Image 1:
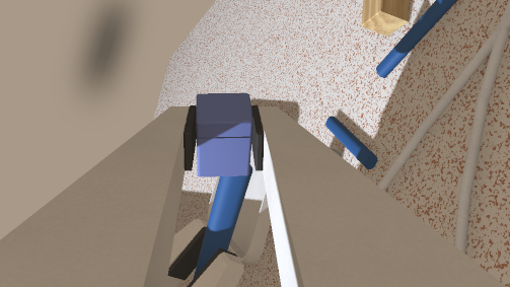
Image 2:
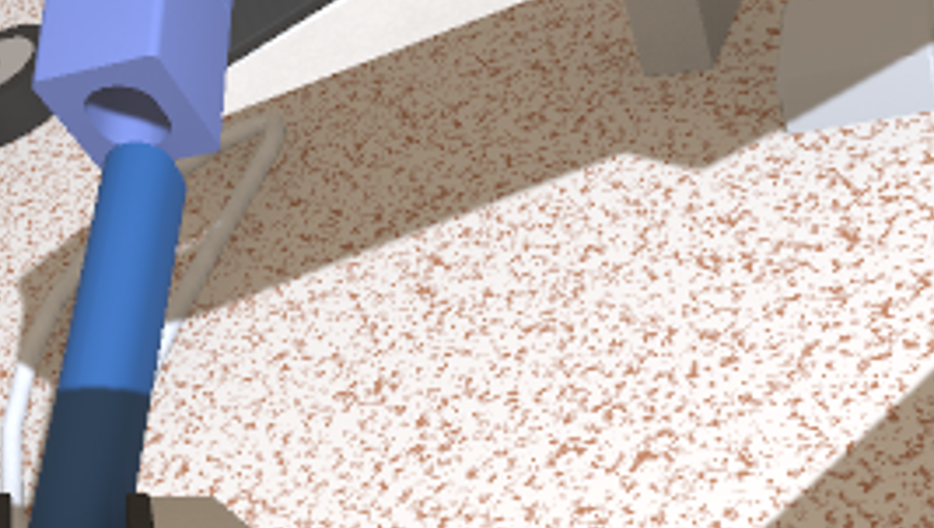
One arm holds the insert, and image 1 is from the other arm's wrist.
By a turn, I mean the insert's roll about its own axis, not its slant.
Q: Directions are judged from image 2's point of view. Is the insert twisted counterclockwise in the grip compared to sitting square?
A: Yes
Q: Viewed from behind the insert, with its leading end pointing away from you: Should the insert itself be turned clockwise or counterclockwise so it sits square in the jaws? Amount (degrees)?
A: Clockwise, 26 deg
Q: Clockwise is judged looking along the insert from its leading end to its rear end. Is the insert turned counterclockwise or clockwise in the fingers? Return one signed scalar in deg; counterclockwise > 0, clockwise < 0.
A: -26
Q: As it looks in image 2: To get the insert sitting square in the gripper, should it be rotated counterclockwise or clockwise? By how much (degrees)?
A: Clockwise, 26 deg
